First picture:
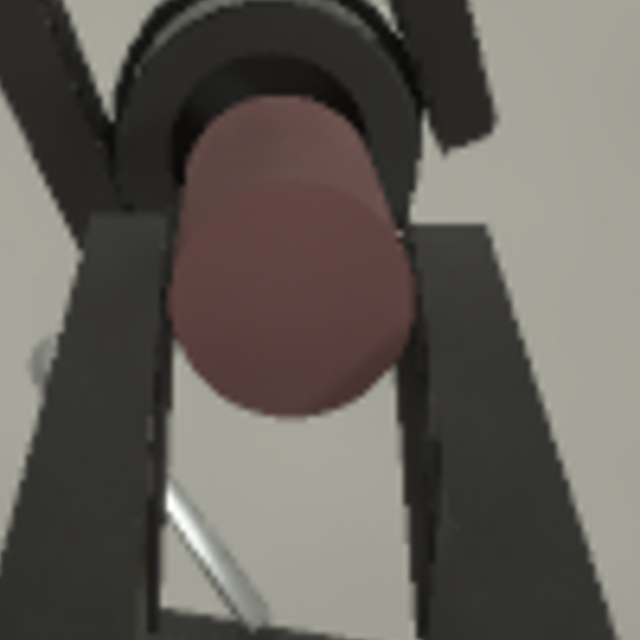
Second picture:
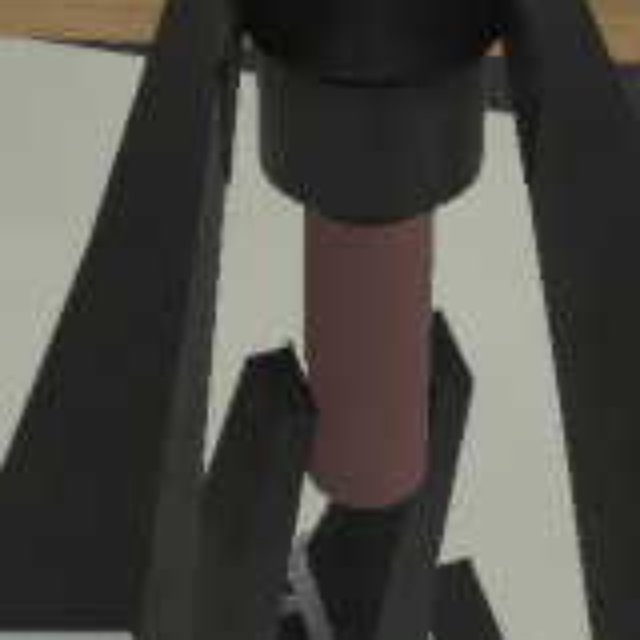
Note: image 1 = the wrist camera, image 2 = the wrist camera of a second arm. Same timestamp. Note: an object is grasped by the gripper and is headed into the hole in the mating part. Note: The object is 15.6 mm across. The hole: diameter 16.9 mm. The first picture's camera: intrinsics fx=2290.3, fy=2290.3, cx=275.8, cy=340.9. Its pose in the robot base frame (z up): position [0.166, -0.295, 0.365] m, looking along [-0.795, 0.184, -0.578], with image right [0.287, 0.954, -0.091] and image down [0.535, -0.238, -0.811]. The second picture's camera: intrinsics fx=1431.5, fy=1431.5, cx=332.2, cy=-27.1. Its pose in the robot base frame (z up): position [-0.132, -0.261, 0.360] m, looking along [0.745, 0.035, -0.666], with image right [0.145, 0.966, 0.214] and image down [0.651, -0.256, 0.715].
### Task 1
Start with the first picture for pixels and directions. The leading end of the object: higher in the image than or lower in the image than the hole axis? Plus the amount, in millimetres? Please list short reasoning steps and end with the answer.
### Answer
Leading end at [279, 189], hole at [269, 153]
Gap along the axis ≈ 5.6 mm
Pushed straight in, it lands at [278, 178]
Its miss has a component of 25.5 px toward the bottom of the picture
Scale that way ≈ 11.77 px/mm
Offset = 25.5 / 11.77 = 2.2 mm
So: lower, 2.2 mm
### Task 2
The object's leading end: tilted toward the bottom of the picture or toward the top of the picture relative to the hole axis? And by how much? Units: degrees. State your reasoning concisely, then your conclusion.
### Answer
Leading end at [279, 189]
30 mm back along its center line: [287, 262]
If it were straight, that would be at [287, 262]
The difference has a component of 0.0 px toward the top of the picture
At about 14.19 px/mm, that's 0.0 / 14.19 = 0.0 mm
Its tail end leans asin(0.0 / 30) = 0° that way
So: 0°
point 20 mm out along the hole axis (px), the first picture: [273, 193]
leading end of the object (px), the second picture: [369, 187]
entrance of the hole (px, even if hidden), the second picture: [370, 156]
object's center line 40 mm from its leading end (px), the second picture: [366, 449]
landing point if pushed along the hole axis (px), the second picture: [370, 146]
